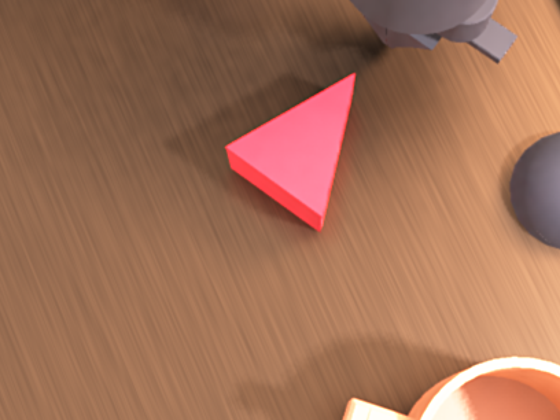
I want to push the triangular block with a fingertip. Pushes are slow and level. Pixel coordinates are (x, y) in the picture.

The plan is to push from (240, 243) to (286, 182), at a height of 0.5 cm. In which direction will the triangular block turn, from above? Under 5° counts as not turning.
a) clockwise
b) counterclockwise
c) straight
c
